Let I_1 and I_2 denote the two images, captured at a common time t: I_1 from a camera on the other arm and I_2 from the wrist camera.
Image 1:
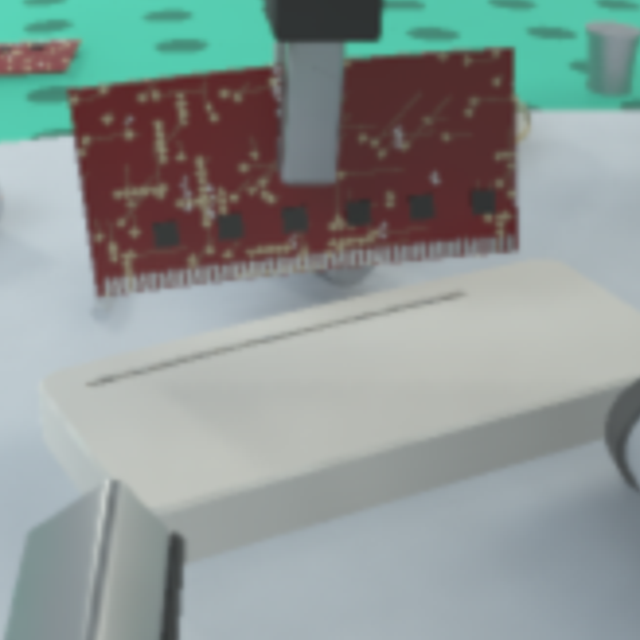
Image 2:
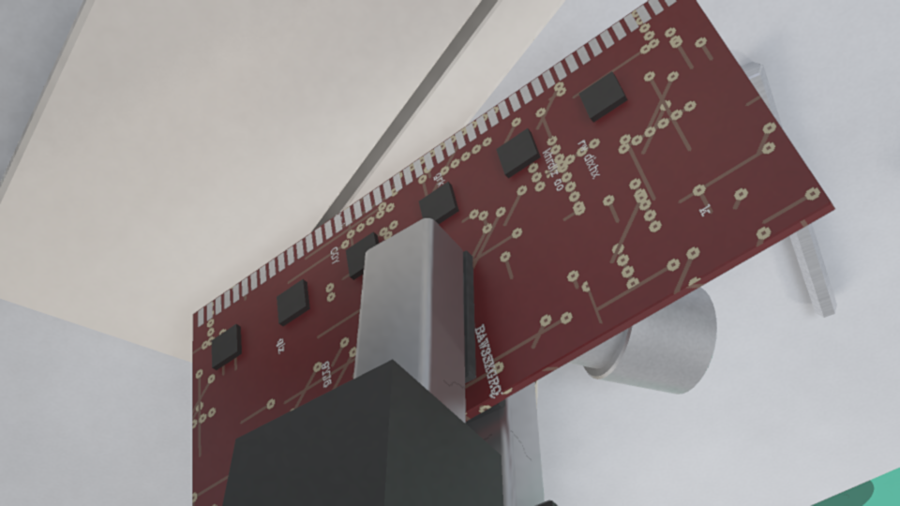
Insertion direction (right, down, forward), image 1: [0.01, 0.76, 0.65]
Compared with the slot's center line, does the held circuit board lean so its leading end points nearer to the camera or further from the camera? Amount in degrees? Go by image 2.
Nearer, 2°
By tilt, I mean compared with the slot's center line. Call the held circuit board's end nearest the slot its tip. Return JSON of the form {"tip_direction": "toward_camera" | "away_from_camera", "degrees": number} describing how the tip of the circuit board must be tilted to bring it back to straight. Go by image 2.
{"tip_direction": "away_from_camera", "degrees": 2}
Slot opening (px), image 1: (287, 333)
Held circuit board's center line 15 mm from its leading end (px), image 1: (305, 207)
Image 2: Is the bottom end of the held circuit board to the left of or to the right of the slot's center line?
Left
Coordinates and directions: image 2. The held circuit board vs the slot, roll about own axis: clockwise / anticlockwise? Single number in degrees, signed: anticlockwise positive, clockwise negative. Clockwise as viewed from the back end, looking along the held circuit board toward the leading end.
-20
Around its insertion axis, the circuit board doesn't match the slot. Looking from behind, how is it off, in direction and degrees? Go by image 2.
Clockwise by 20°
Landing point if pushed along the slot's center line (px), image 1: (309, 327)
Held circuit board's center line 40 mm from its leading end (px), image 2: (464, 364)
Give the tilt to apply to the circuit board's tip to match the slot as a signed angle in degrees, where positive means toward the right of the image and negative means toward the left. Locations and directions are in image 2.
+6°
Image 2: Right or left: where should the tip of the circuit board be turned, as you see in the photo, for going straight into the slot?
right
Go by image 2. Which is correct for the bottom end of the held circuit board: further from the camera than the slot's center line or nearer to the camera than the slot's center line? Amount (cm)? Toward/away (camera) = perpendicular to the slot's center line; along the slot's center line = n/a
Further, 0.50 cm
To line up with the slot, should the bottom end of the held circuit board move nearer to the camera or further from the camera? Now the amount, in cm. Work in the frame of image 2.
Nearer, 0.50 cm
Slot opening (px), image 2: (429, 83)
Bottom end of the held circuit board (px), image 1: (309, 270)
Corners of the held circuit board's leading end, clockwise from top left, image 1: (107, 294), (506, 250), (508, 253), (107, 296)
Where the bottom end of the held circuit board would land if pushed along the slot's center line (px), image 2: (411, 111)
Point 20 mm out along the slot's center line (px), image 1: (286, 253)
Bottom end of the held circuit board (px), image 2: (416, 164)
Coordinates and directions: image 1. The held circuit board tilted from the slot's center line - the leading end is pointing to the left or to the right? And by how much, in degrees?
Right, 4°
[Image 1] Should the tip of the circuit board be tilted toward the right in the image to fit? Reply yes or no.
no
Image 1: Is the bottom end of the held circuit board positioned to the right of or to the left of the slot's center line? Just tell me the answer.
Right
